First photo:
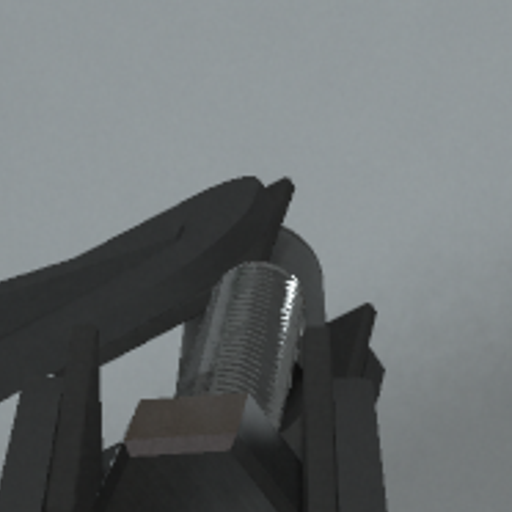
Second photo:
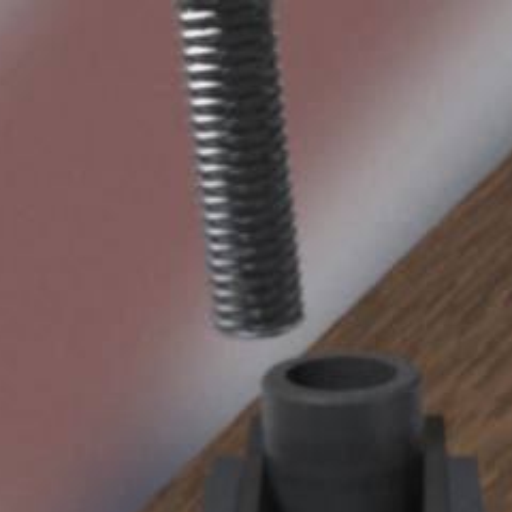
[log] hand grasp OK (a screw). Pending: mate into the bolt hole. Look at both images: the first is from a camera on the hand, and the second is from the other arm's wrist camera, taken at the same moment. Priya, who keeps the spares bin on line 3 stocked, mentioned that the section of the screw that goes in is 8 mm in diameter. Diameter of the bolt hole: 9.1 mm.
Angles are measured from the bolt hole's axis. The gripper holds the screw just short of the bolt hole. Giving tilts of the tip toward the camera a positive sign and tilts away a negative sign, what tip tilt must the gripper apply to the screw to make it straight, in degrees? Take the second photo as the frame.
+4.4°

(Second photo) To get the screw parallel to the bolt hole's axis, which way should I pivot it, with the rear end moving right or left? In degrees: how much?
Right, 3.0 degrees

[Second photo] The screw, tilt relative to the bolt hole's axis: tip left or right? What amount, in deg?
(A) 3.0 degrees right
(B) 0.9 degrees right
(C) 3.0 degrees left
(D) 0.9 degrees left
A

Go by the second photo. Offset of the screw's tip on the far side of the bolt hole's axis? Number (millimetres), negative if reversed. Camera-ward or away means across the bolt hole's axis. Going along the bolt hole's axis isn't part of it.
5

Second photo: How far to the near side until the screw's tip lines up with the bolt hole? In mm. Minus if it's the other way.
5

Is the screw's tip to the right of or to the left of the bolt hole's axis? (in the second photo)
Left

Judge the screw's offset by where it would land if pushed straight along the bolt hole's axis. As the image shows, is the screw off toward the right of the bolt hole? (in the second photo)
No
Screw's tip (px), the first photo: [259, 305]
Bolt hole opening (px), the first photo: [253, 390]
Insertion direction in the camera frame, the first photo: [0.01, -0.39, 0.92]
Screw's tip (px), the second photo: [258, 323]
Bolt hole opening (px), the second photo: [341, 373]
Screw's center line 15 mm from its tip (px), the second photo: [239, 143]
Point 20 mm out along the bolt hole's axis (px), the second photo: [333, 120]
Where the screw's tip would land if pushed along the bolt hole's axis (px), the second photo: [260, 356]
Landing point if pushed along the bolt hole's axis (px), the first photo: [259, 294]
